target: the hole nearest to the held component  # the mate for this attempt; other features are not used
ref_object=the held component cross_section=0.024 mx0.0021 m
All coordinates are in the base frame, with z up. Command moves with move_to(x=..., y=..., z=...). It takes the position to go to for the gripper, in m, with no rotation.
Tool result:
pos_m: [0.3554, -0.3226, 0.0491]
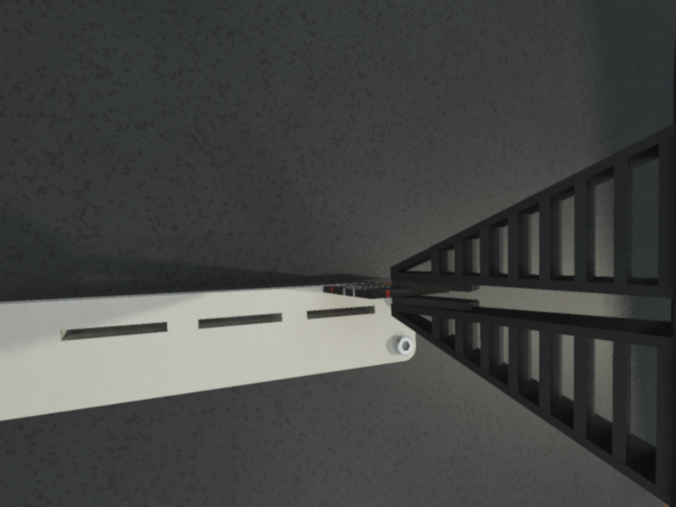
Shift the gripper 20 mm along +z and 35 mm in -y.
move_to(x=0.3554, y=-0.3576, z=0.0691)
